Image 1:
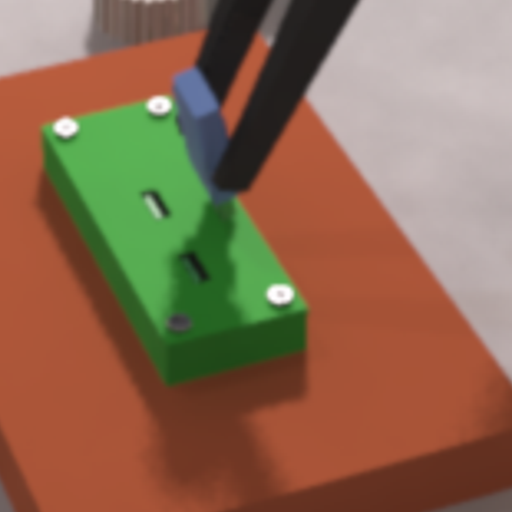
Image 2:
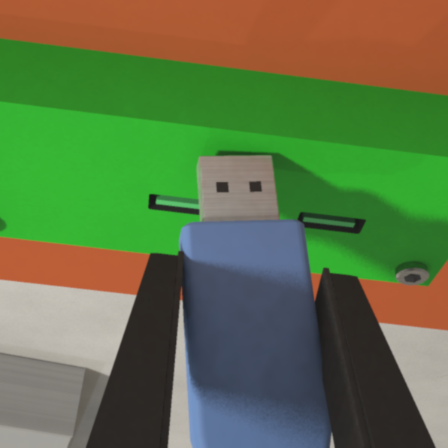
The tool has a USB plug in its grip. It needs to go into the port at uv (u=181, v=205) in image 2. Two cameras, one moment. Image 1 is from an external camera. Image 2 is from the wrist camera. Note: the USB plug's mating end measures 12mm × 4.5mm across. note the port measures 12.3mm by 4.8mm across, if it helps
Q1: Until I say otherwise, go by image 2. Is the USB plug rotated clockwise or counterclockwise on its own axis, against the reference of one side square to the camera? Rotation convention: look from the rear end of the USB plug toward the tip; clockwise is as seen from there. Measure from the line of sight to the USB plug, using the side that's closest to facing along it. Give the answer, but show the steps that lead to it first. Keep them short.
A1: Across its tip, its midline runs from [197, 161] to [269, 160]
Square to the camera, that would run from [197, 164] to [270, 157]
So it's rolled about 11° clockwise
Answer: Clockwise

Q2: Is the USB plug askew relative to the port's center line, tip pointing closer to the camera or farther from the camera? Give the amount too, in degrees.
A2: Closer, 14 deg

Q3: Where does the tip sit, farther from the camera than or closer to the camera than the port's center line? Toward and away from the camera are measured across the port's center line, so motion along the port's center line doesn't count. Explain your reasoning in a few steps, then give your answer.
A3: Image 2: tip at [233, 160], port at [181, 205]
Image 1: tip at [220, 202], port at [156, 204]
Let g be the gap along the axis, d the offset away from image 2's camera, and s the offset to the right in image 2
s ≈ 8.3 mm
In image 2 it looks -8.2 mm out along the axis: 0.81 g + 0.59 d - 0.02 s = -8.2
In image 1 it looks 17.5 mm across the axis (right is positive): -0.91 d + 0.42 s = 17.5
Solving: g = 1.3 mm, d = -15.4 mm
Answer: Closer
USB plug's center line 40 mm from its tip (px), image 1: [200, 111]
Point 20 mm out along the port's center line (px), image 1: [156, 146]
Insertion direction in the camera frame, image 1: [0.02, 0.83, 0.55]
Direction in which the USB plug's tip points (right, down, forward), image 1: [0.18, 0.67, 0.72]
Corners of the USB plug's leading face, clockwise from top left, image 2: [198, 155], [272, 154], [267, 166], [196, 167]
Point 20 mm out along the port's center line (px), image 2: [171, 302]
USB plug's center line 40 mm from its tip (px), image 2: [258, 418]
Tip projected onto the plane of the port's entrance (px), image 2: [234, 153]
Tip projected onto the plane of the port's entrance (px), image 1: [220, 207]
